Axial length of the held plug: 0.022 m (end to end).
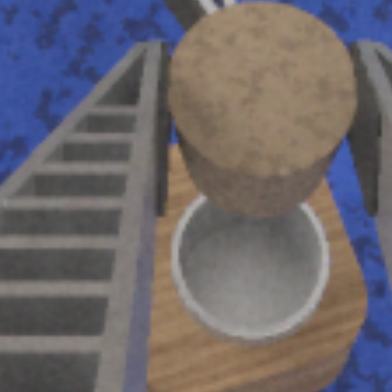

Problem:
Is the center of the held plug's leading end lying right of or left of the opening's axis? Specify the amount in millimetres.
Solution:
Left, 1 mm

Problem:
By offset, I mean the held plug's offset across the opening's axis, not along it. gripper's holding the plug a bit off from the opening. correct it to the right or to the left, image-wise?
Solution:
to the right

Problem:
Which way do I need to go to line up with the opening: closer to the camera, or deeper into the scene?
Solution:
Closer to the camera.

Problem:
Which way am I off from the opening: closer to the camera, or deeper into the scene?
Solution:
Deeper into the scene.
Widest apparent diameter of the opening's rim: 145 px
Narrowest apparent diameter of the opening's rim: 141 px
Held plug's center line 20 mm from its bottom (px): (261, 91)
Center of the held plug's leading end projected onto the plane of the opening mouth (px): (247, 228)
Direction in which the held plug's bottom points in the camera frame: [0.00, 0.57, 0.82]
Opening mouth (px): (250, 253)
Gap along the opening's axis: 40 mm
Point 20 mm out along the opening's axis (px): (254, 217)
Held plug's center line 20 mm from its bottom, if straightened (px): (261, 91)
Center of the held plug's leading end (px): (255, 145)
